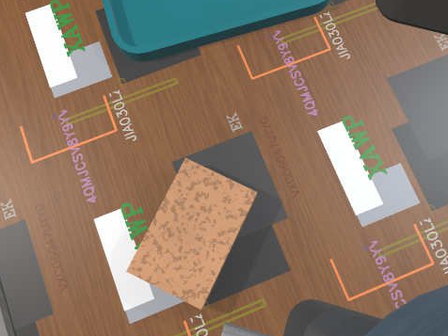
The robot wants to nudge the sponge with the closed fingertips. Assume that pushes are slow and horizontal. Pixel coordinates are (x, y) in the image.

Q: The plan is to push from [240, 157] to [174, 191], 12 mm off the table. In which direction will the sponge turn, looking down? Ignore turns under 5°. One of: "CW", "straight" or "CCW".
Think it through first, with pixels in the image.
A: In the image, it goes mostly left.
The center of mass is at [194, 232].
The push's line passes above the center of mass.
Pushing left, above the center of mass, turns it counterclockwise.
Answer: CCW
